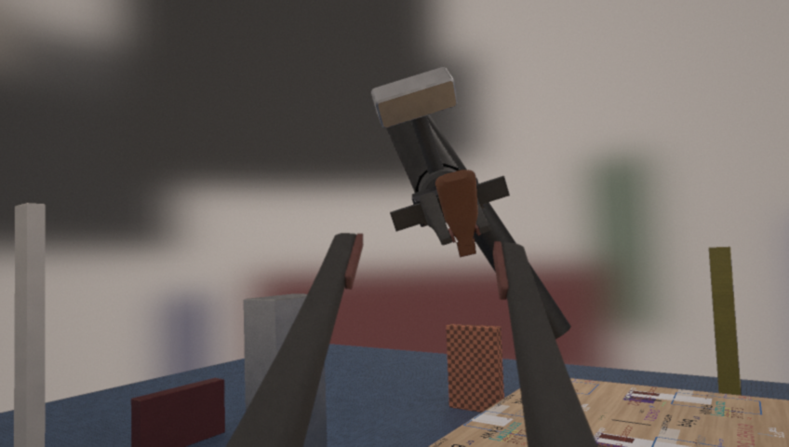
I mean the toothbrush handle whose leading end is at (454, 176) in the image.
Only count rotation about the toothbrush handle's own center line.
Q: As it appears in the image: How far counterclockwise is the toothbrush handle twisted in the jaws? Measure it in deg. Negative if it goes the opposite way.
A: -5
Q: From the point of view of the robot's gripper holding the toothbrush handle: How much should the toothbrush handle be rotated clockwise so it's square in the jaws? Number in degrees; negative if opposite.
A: 5
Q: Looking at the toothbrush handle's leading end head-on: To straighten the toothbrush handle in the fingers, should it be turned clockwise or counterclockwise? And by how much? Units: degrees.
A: Counterclockwise, 5°
